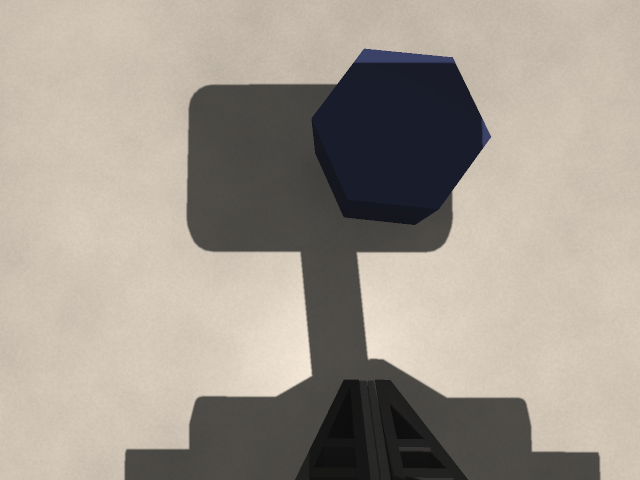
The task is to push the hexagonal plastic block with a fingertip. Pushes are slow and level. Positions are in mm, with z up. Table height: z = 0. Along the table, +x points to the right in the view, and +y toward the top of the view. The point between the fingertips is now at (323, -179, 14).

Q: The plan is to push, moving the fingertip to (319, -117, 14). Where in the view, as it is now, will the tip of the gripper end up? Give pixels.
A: (350, 180)

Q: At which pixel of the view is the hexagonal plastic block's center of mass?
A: (392, 146)

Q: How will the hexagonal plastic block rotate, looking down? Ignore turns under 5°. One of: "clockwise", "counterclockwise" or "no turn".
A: clockwise
